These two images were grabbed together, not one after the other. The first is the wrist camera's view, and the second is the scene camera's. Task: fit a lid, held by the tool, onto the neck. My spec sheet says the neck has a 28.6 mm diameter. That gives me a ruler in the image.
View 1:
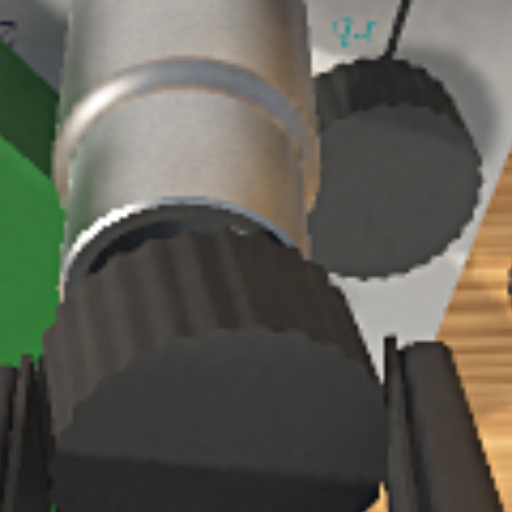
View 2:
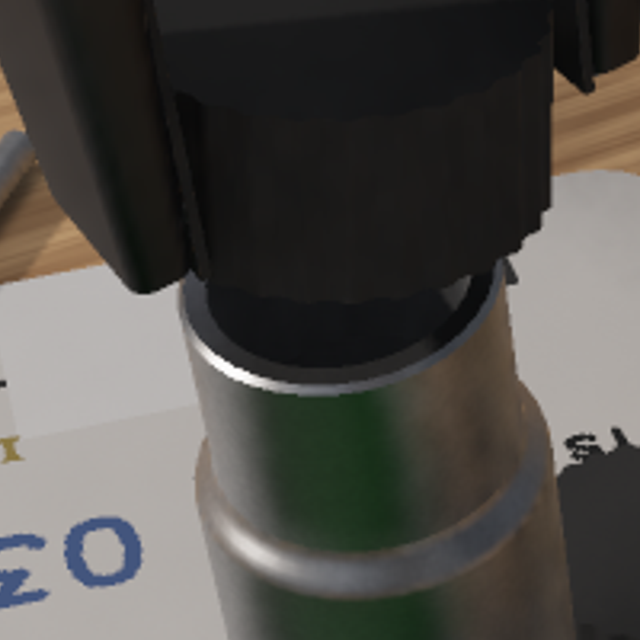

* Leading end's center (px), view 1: (198, 369)
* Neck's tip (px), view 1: (185, 301)
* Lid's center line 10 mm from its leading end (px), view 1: (214, 428)
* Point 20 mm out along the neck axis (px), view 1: (184, 432)
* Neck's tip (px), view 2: (338, 273)
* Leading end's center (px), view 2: (344, 190)
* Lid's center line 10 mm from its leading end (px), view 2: (340, 86)
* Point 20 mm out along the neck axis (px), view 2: (306, 95)
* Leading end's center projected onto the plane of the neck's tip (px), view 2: (358, 274)
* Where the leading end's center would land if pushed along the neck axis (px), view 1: (198, 309)
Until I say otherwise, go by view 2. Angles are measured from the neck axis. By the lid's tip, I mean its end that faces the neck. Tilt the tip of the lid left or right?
Right
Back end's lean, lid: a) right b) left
a
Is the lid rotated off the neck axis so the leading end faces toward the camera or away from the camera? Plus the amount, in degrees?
9 degrees toward
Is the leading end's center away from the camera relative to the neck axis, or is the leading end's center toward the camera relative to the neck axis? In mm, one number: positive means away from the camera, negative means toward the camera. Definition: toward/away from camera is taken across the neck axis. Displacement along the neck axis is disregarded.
-1
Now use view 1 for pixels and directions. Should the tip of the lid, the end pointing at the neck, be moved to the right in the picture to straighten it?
Yes
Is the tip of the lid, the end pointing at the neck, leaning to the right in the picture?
No
